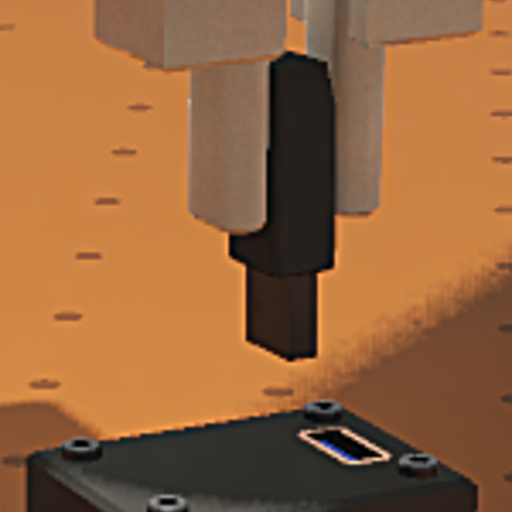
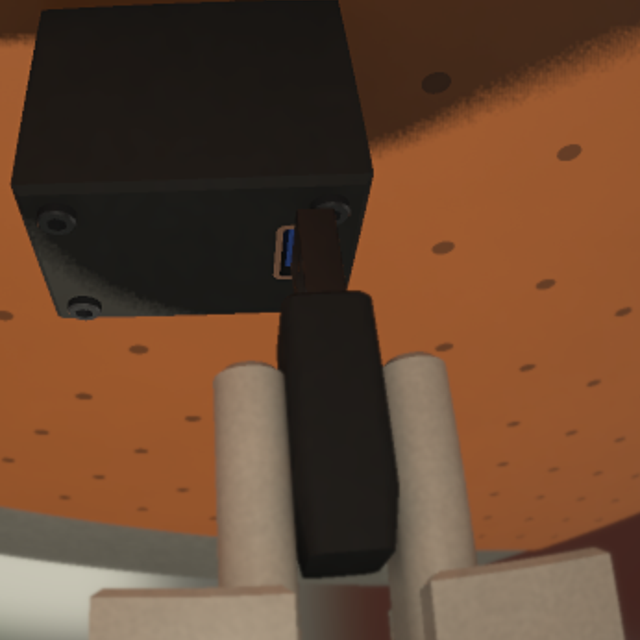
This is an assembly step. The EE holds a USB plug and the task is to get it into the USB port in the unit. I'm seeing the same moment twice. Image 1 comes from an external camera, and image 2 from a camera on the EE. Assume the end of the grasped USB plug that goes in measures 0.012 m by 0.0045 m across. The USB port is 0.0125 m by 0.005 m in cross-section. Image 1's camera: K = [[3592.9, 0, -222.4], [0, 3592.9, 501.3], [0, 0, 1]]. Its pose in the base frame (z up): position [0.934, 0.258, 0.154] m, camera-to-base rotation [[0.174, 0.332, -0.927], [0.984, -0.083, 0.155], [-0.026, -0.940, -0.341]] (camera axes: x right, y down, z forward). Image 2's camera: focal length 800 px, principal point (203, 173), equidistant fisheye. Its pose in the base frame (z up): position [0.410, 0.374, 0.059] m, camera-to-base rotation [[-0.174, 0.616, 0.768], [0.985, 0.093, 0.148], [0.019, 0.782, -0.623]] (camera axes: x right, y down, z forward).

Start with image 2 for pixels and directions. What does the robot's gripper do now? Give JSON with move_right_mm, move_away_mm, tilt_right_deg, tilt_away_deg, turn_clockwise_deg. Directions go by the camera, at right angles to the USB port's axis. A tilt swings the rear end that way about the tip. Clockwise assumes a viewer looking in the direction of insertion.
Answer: {"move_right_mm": -1.9, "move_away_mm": 16.7, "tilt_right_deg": 0, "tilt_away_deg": 2, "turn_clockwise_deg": 0}
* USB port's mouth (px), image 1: (344, 445)
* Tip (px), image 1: (281, 349)
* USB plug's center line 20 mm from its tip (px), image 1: (281, 206)
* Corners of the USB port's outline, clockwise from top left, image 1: (303, 434), (336, 429), (385, 456), (351, 462)
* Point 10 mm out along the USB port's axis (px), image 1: (346, 373)
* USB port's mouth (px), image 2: (298, 253)
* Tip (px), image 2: (311, 237)
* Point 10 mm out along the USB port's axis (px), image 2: (304, 313)
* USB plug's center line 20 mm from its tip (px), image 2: (328, 386)
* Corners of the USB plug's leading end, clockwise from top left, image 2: (296, 207), (334, 206), (325, 264), (290, 266)
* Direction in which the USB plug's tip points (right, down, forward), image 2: [-0.02, -0.76, 0.65]
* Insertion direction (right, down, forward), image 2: [-0.02, -0.78, 0.62]
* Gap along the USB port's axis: 8.6 mm
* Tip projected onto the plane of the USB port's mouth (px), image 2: (304, 182)
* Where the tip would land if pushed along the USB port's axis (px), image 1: (279, 409)
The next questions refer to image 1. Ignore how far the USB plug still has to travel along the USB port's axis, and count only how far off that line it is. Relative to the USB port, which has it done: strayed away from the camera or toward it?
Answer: away
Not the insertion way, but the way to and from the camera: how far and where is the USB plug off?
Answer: 14.3 mm too far from the camera
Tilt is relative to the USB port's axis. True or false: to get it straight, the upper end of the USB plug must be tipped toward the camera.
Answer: True
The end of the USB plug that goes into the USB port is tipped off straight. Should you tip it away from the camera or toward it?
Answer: away
